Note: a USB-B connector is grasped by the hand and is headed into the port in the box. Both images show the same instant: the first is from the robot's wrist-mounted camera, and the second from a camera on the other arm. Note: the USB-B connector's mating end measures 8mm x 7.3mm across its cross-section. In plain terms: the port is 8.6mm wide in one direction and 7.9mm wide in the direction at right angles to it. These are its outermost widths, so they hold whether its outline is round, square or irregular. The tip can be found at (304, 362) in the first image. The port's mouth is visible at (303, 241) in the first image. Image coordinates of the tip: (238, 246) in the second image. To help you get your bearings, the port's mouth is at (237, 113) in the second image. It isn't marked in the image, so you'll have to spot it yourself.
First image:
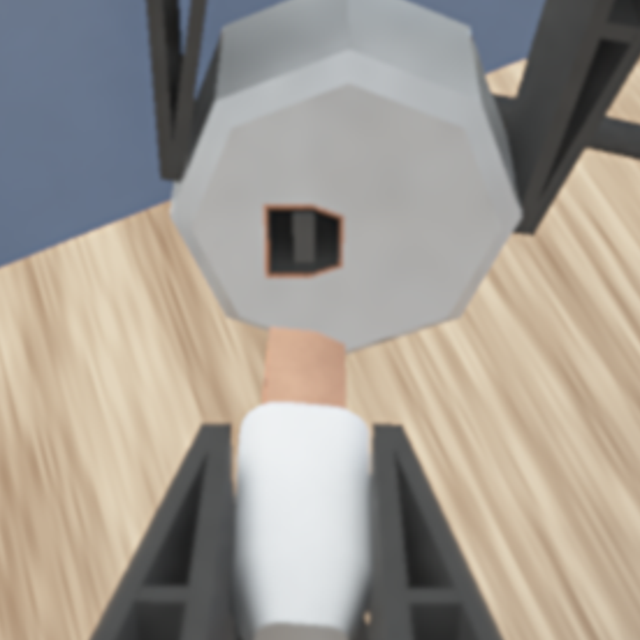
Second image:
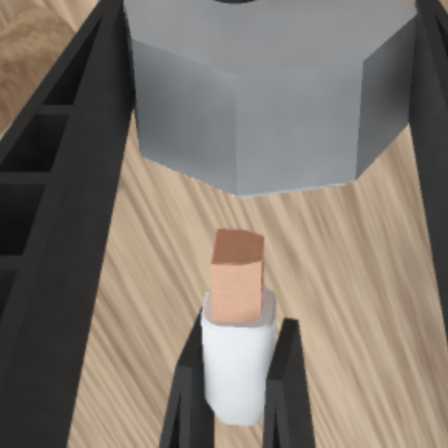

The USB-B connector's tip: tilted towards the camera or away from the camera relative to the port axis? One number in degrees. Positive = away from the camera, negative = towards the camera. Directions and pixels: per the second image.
0
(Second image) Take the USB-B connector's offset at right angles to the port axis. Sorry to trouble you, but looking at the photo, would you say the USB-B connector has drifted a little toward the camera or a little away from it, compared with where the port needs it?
toward
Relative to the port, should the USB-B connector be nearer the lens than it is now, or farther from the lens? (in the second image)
Farther
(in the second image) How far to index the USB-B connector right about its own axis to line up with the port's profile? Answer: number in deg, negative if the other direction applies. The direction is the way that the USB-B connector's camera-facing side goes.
-6
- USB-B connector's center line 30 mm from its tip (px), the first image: (300, 592)
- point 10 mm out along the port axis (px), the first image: (303, 296)
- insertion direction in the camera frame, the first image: [0.01, -0.71, 0.70]
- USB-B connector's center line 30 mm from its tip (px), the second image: (240, 384)
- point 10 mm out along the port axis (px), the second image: (237, 171)
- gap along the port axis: 23 mm
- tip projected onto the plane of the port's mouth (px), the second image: (236, 119)
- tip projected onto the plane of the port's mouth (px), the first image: (305, 230)
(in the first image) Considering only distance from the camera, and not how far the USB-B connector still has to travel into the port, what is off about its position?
It is too close to the camera
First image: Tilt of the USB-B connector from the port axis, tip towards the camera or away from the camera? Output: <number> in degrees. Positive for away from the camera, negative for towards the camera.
0
